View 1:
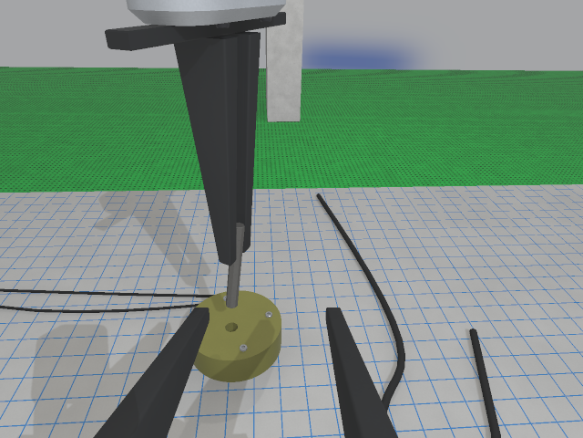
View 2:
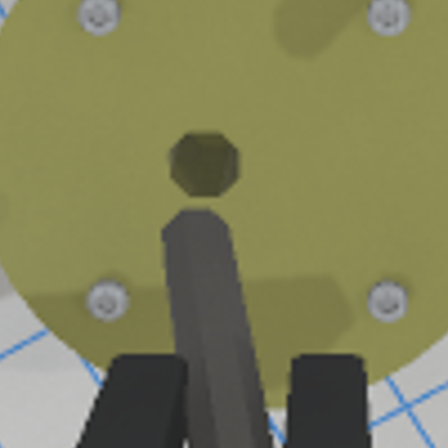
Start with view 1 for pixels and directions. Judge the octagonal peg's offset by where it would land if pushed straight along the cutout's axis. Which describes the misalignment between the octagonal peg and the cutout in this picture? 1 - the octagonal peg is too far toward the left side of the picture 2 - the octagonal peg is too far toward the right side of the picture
2
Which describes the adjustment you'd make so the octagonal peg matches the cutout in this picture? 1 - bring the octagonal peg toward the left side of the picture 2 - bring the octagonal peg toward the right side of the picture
1
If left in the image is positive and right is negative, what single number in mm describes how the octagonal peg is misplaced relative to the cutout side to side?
-1.1 mm
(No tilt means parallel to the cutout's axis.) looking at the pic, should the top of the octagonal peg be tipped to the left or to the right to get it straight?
left
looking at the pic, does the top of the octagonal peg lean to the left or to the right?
right
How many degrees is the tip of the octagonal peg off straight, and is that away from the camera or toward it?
5.6°, toward the camera
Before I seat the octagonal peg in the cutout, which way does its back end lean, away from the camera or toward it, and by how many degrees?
Away from the camera, by 5.6 degrees.
